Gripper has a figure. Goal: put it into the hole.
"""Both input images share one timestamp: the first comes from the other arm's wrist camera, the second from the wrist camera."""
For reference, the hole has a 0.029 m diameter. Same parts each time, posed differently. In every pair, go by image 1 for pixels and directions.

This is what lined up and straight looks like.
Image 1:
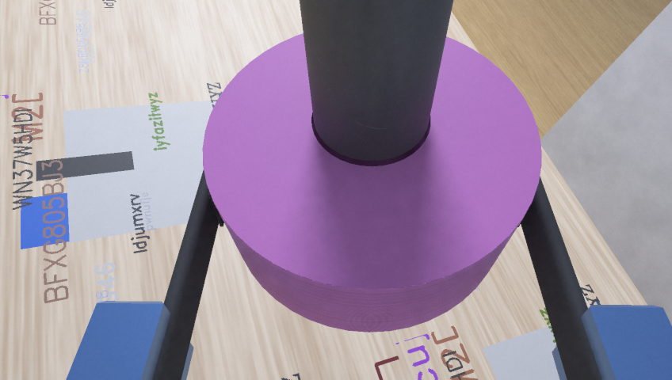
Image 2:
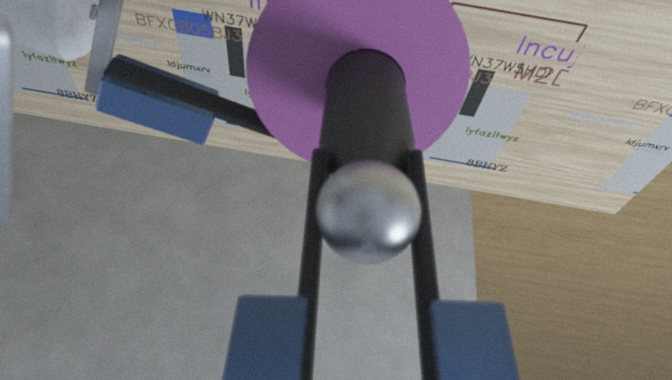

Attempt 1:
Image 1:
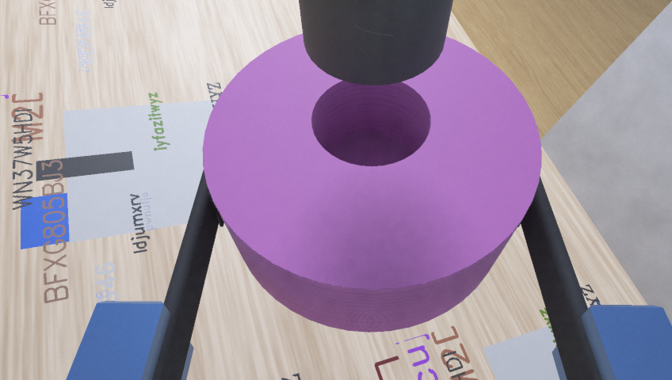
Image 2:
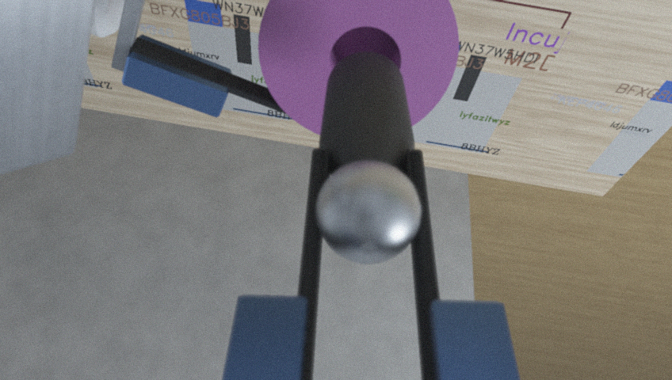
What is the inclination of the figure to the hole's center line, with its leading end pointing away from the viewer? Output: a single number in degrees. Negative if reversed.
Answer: 0
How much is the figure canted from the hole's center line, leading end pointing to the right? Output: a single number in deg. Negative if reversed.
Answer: 0
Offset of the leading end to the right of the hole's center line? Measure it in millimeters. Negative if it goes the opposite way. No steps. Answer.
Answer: -0.1
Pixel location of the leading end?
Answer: [373, 36]
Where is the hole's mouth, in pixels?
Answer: [370, 117]
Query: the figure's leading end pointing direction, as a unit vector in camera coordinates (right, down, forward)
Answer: [0.04, 0.53, 0.85]

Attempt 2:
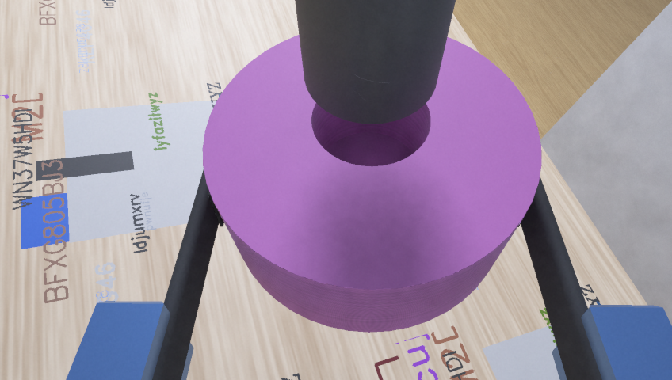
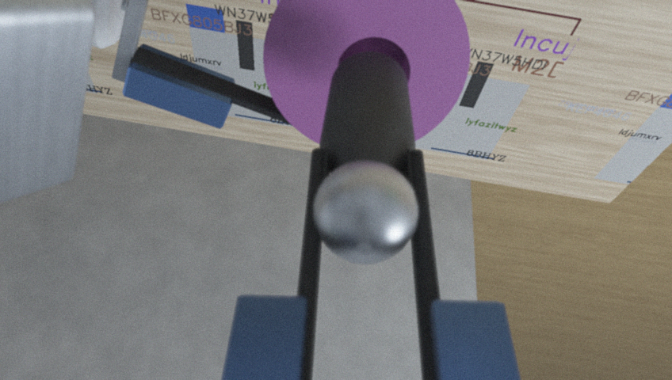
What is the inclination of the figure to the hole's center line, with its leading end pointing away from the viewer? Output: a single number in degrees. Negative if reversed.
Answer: 1
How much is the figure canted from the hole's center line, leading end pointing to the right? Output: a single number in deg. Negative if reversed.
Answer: -1
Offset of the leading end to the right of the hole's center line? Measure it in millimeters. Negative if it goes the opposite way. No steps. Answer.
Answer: -0.5
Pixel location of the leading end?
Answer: [370, 73]
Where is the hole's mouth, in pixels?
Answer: [370, 117]
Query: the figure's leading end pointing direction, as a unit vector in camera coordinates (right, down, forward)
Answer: [0.03, 0.51, 0.86]

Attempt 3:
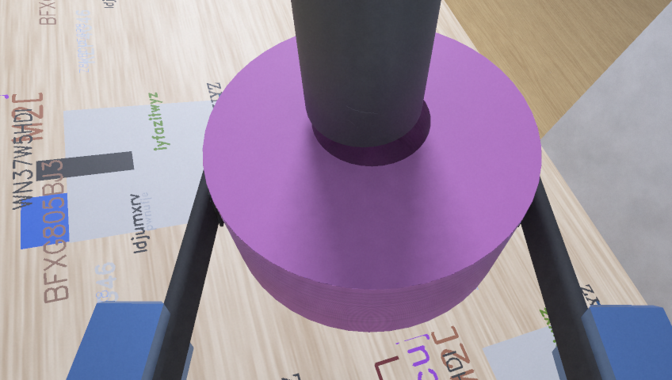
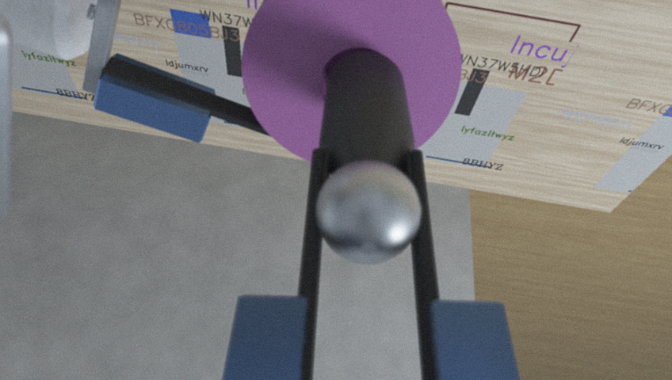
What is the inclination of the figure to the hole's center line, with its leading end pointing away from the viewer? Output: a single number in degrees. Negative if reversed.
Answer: 0
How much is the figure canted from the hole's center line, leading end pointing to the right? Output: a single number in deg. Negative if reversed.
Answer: 0
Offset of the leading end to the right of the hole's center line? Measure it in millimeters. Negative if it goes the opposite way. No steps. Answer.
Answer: -1.9
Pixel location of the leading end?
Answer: [363, 102]
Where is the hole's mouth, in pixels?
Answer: [370, 117]
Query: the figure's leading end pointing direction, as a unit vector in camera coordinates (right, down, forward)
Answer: [0.04, 0.53, 0.85]

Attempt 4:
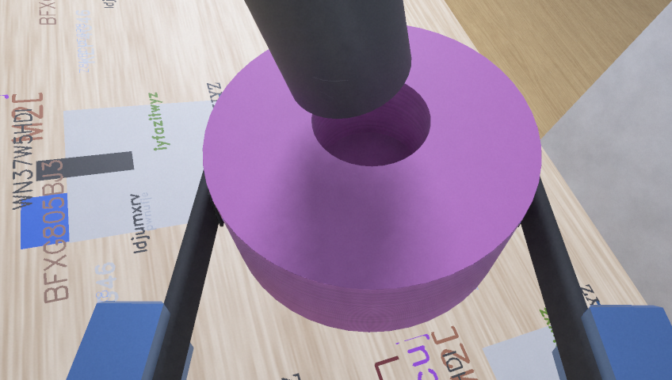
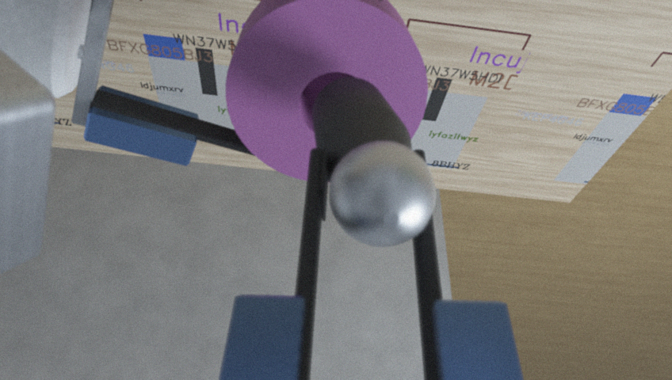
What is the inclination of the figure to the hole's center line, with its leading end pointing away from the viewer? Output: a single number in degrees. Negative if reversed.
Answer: 4
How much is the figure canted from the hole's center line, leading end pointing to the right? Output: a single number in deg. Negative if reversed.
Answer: 12
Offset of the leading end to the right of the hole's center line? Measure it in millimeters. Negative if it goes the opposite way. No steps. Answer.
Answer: -5.2
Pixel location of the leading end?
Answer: [348, 69]
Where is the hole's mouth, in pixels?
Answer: [370, 117]
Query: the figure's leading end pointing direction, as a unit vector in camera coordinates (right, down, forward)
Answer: [0.25, 0.47, 0.85]

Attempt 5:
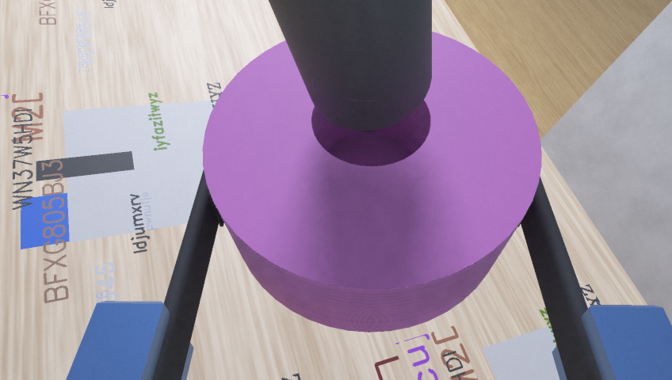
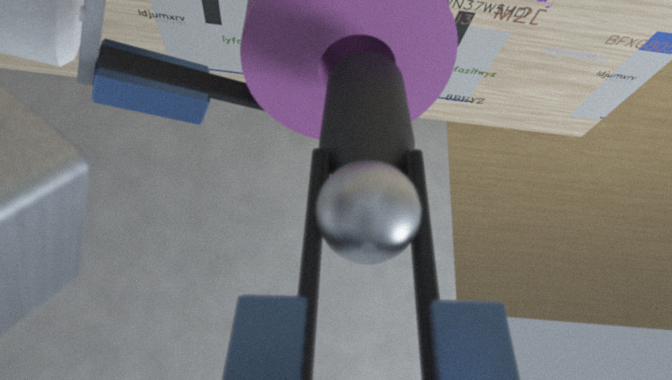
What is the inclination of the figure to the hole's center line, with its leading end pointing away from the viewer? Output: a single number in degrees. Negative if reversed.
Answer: 10
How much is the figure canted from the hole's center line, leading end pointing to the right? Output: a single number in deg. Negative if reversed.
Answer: 8
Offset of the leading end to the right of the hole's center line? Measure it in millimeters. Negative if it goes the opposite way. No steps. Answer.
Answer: -0.7
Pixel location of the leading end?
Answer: [369, 77]
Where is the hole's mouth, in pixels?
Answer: [370, 117]
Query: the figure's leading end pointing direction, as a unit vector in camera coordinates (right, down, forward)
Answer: [0.19, 0.38, 0.91]
